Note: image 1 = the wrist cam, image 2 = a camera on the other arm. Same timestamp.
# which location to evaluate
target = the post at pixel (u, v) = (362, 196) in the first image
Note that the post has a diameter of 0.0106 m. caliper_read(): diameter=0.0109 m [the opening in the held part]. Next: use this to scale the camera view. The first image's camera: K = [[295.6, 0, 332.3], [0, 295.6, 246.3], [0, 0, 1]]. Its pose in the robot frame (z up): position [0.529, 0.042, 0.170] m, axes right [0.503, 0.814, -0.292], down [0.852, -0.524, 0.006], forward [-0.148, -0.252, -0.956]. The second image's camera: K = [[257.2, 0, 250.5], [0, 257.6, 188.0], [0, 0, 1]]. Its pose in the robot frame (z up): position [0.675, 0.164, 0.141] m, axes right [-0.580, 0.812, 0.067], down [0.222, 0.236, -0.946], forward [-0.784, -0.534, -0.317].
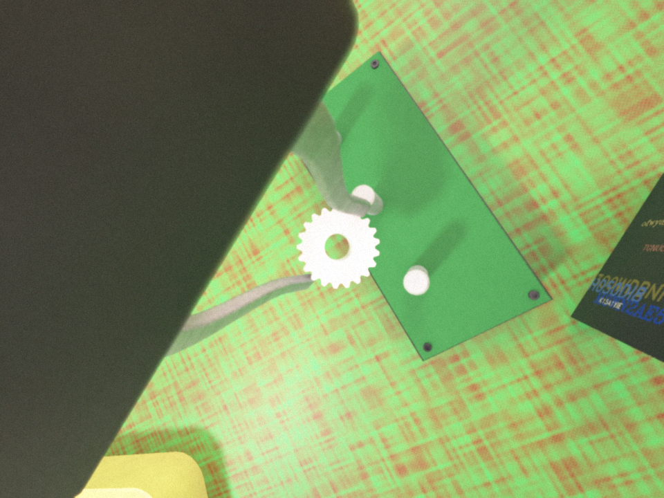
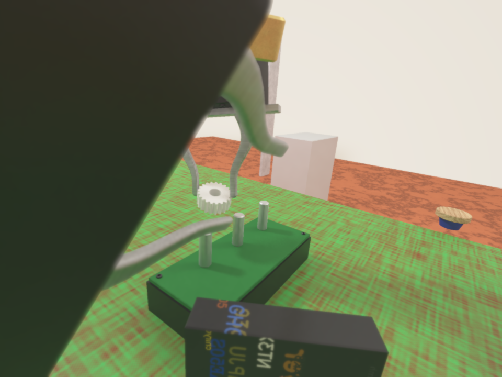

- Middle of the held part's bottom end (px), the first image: [336, 246]
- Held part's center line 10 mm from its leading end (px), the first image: [338, 247]
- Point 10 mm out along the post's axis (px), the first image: [357, 192]
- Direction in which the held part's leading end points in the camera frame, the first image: [-0.05, -0.02, 1.00]
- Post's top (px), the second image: [239, 214]
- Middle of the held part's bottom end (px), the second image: [213, 203]
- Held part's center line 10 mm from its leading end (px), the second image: [214, 194]
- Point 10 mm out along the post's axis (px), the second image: [239, 204]
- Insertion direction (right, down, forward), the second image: [-0.07, 0.95, 0.32]
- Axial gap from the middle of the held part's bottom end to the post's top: 10.1 mm
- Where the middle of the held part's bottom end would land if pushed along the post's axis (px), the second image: [213, 213]
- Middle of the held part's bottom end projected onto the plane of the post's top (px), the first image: [342, 246]
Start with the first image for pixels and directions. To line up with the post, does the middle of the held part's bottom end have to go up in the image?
Yes
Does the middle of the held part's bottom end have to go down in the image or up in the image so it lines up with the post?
Up
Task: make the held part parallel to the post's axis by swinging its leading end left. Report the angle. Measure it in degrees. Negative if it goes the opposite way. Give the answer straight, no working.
-20.0
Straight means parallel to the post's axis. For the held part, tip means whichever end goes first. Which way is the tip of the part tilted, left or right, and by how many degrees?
Left, 20.0 degrees
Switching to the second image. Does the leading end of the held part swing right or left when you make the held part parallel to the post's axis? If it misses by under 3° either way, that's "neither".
Right
